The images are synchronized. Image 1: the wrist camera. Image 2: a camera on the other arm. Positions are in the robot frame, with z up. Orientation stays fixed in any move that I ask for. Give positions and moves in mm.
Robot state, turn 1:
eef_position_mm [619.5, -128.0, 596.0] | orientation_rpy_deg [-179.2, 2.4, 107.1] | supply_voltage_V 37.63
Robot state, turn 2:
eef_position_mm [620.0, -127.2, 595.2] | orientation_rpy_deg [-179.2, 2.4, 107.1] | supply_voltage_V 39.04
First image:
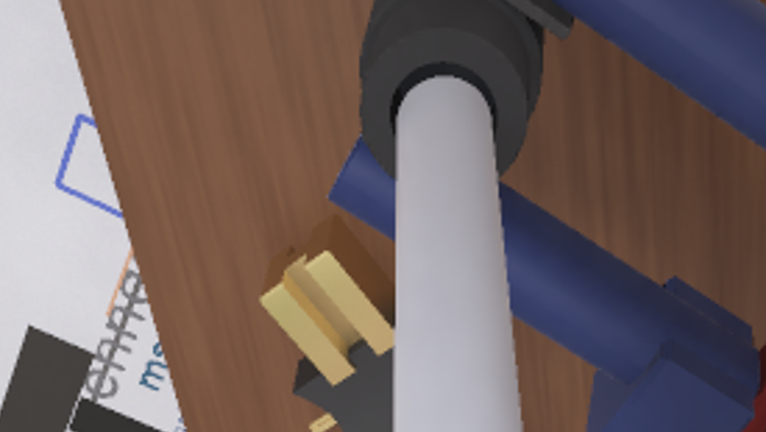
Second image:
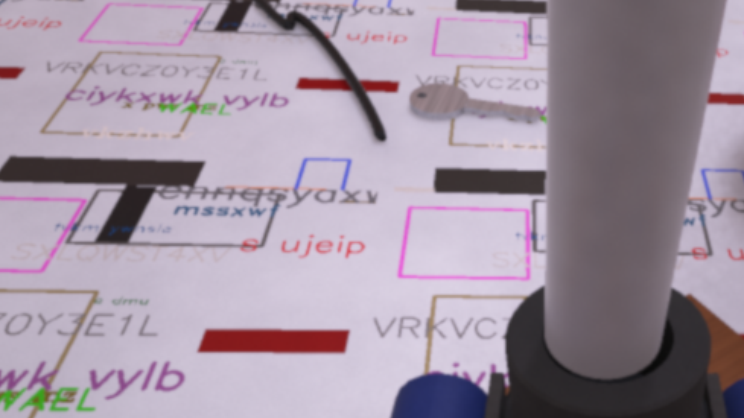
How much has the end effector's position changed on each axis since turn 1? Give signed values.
[0.5, 0.8, -0.8]
